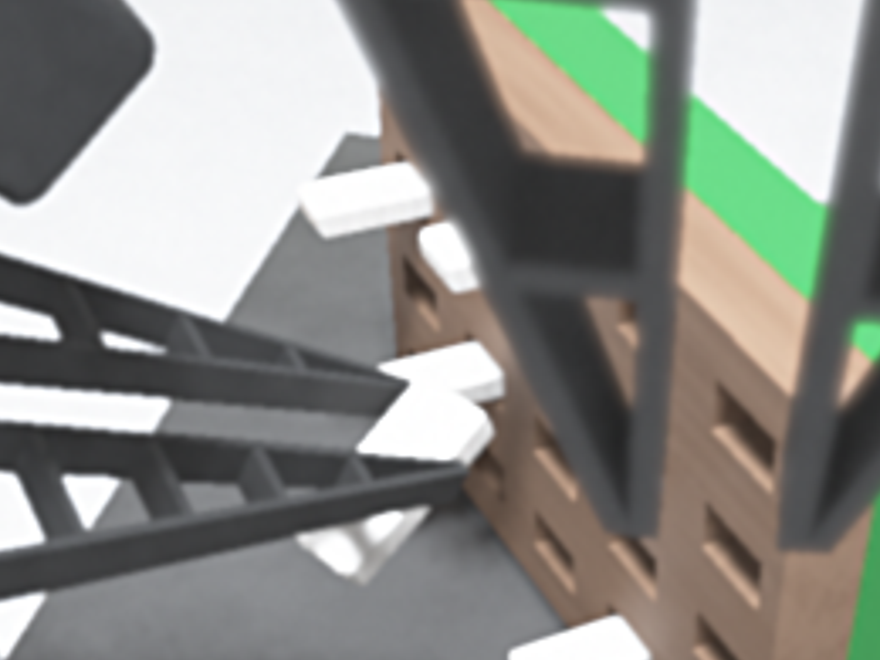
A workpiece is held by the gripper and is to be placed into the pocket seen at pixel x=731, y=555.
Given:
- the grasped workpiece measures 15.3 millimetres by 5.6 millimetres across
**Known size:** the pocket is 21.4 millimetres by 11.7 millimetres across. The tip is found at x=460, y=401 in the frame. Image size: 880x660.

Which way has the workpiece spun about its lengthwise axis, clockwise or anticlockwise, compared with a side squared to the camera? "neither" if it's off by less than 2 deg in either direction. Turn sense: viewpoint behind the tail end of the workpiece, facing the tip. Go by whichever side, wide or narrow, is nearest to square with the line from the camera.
Anticlockwise

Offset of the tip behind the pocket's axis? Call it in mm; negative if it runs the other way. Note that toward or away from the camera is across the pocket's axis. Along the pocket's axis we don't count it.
-7.4

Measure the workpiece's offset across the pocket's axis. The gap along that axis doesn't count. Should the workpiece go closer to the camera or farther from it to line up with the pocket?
Farther

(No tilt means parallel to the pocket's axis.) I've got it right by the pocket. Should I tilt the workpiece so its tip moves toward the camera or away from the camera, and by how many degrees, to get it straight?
Tip away from the camera, 8°

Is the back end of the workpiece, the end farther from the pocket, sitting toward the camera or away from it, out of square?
Away from it

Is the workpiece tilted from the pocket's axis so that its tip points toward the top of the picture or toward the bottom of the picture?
Up

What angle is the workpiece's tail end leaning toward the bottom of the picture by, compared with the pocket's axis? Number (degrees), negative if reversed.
32
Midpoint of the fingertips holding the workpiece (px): x=432, y=438
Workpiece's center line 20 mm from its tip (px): x=388, y=486
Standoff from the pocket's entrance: 46.9 mm
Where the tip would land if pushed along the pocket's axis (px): x=687, y=341
